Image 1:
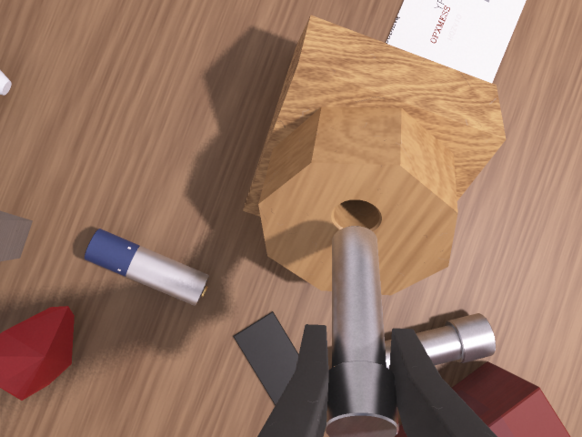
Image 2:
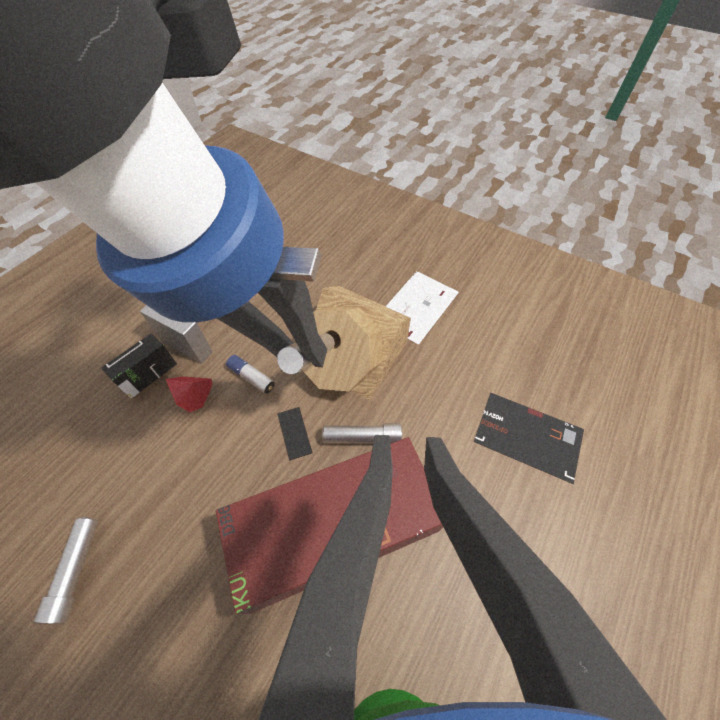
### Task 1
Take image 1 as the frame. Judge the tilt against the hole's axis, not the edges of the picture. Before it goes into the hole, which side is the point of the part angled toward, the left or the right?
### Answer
It's angled toward the left.
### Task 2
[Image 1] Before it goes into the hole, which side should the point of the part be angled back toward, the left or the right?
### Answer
It should be angled back toward the right.
